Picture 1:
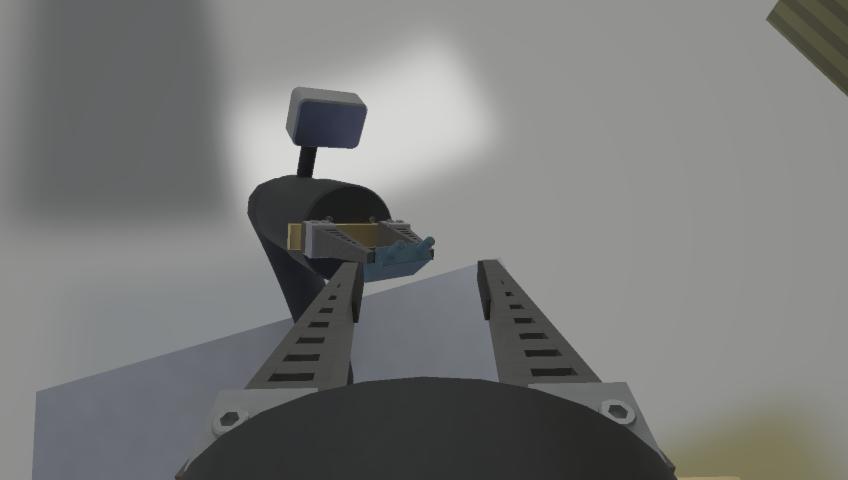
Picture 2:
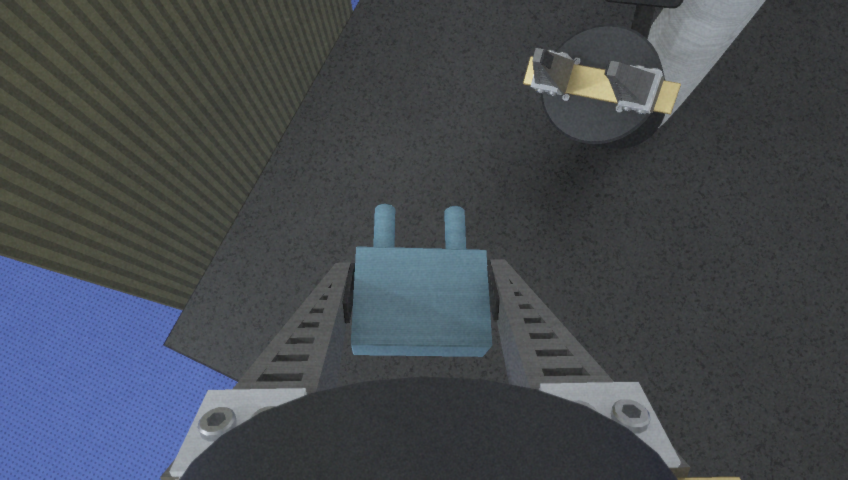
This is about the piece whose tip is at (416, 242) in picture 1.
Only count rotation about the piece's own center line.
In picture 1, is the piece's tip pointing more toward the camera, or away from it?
Toward
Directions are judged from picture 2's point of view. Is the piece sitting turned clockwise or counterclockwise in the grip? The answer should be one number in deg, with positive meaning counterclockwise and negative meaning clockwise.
-5
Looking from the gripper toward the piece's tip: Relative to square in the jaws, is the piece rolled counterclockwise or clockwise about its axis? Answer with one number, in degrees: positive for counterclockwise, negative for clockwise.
-5
